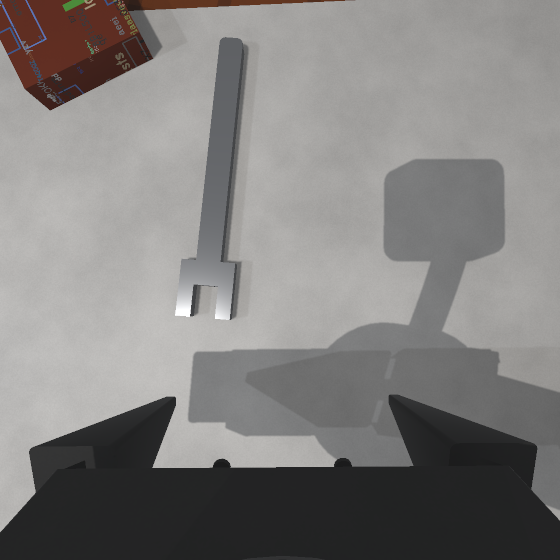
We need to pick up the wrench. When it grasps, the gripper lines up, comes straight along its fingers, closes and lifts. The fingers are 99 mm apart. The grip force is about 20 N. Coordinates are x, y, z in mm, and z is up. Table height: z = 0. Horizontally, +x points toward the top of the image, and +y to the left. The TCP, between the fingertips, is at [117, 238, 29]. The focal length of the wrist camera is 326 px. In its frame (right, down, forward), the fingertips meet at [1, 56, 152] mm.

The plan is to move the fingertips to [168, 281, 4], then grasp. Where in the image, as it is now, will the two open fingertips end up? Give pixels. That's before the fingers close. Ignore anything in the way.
[115, 294] and [294, 292]

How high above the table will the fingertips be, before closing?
4 mm

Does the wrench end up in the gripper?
Yes
